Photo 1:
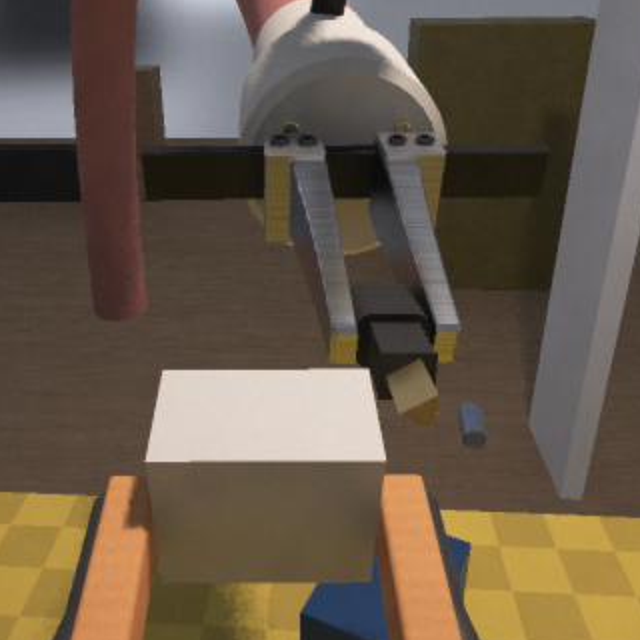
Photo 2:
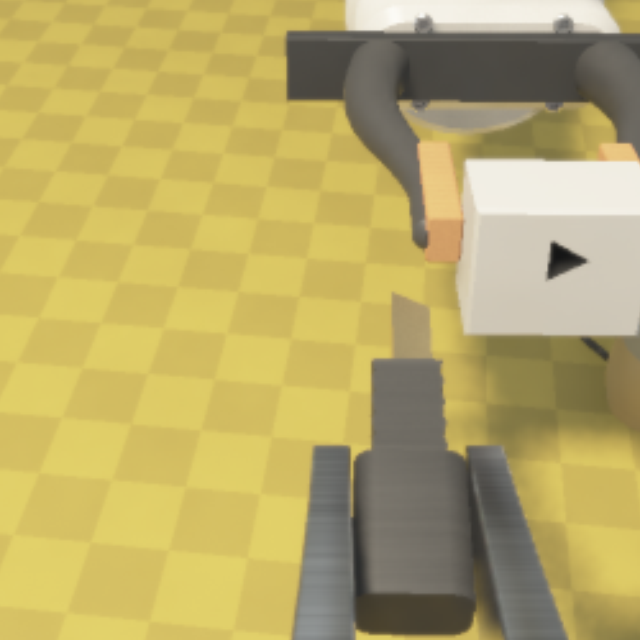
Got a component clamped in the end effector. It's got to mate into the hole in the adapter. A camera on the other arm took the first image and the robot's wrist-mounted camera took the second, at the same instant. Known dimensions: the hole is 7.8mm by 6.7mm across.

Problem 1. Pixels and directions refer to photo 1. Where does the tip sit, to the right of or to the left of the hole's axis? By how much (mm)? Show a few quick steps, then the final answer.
Tip at (424, 413), hole at (266, 413)
Gap along the axis ≈ 5.6 mm
Pushed straight in, it lands at (431, 438)
Its miss has a component of 159.1 px to the right
Scale that way ≈ 6.52 px/mm
Offset = 159.1 / 6.52 = 24.4 mm
Final answer: right, 24.4 mm
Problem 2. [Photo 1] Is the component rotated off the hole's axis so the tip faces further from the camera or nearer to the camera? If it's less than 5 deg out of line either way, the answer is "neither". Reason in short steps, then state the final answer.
Tip at (424, 413)
50 mm back along its center line: (379, 311)
If it were straight, that would be at (381, 259)
The difference has a component of 47.4 px further from the camera
At about 3.69 px/mm, that's 47.4 / 3.69 = 12.8 mm
Its tail end leans asin(12.8 / 50) = 15° that way, so its tip points nearer to the camera
Final answer: nearer
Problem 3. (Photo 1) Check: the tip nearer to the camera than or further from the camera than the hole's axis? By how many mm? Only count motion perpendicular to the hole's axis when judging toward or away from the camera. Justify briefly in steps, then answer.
Photo 1: tip at (424, 413), hole at (266, 413)
Photo 2: tip at (403, 306), hole at (562, 261)
Let g be the gap along the axis, d the offset away from photo 1's camera, and s the offset to the right in photo 1
s ≈ 24.4 mm
In photo 1 it looks -0.2 mm out along the axis: 0.68 g - 0.72 d + 0.12 s = -0.2
In photo 2 it looks -1.2 mm out along the axis: 0.54 g + 0.71 d - 0.45 s = -1.2
Solving: g = 5.5 mm, d = 9.6 mm
Final answer: further, 9.6 mm
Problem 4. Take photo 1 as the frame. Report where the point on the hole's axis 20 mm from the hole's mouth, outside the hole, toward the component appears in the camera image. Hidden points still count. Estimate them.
(266, 335)
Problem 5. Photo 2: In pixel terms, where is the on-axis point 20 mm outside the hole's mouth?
(586, 331)
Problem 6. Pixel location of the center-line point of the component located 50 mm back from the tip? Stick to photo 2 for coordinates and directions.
(412, 600)
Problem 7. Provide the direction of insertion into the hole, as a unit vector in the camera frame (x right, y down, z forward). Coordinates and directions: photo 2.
[0.02, -0.55, 0.84]
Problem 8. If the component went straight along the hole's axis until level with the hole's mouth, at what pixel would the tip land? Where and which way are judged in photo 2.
(402, 287)
